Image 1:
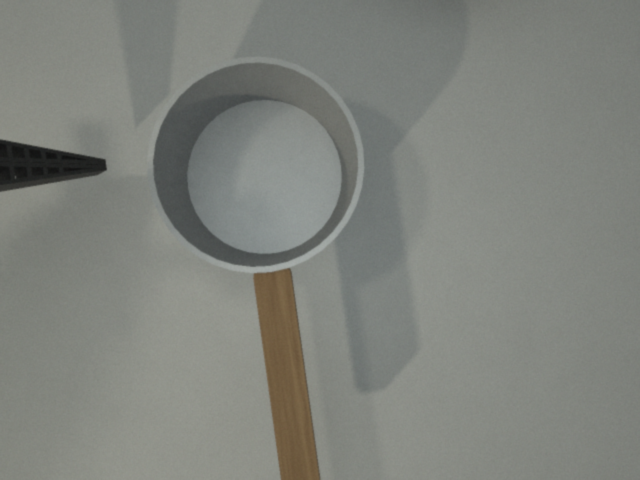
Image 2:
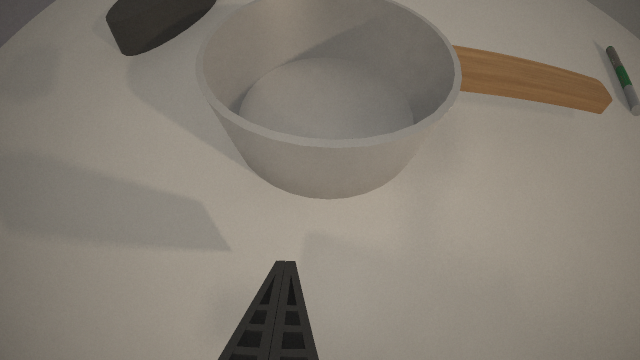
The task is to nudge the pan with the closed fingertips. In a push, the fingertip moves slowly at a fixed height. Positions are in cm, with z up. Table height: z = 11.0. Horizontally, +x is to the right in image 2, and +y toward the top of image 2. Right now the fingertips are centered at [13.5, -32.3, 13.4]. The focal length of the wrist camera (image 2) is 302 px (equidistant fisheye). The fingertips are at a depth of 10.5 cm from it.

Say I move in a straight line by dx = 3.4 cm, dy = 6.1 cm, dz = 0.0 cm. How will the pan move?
It slides, and turns counterclockwise by about 10° (seen from above).

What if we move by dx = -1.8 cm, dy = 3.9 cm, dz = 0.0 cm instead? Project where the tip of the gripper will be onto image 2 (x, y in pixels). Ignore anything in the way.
[247, 184]

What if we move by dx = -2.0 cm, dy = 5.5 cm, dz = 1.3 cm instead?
[241, 135]

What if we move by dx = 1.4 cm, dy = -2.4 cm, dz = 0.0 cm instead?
[325, 344]

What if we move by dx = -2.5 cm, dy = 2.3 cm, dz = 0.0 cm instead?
[227, 218]
